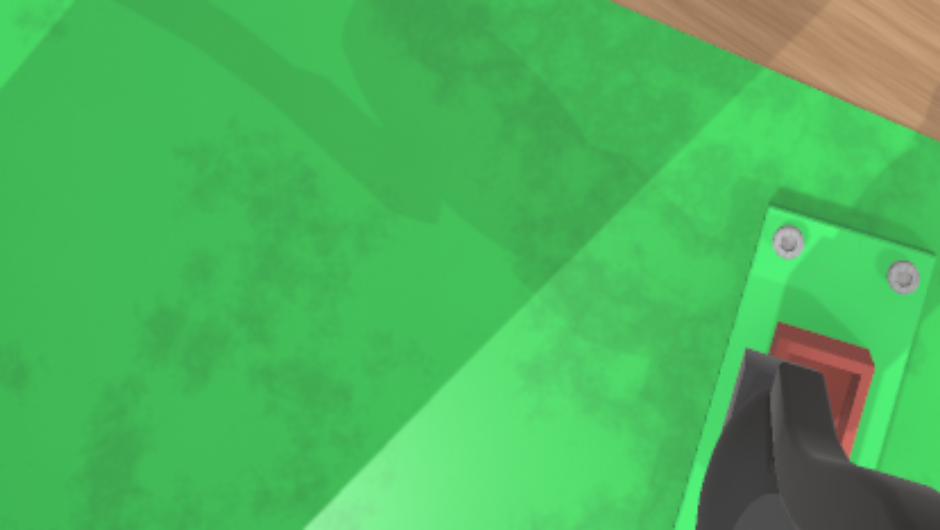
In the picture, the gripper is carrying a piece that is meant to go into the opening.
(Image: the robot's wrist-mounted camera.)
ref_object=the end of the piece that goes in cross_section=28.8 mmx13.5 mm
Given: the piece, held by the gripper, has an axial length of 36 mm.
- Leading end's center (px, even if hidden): x=758, y=434
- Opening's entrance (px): x=801, y=442
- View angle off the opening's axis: 28 degrees
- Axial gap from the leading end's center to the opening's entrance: 3.2 mm
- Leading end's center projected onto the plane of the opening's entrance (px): x=758, y=425
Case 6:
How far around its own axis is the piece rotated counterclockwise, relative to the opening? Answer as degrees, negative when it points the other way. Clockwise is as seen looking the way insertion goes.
0
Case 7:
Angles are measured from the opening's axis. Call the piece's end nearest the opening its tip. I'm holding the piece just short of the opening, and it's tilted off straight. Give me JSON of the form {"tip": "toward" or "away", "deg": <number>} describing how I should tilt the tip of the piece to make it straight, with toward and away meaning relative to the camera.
{"tip": "toward", "deg": 2}
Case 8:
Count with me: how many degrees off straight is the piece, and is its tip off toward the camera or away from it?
2 degrees, away from the camera.
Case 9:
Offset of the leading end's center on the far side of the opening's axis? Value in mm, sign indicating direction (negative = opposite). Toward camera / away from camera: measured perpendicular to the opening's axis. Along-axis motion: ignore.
-3.6
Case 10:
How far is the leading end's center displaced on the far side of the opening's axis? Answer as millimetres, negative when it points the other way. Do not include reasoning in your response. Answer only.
-3.6
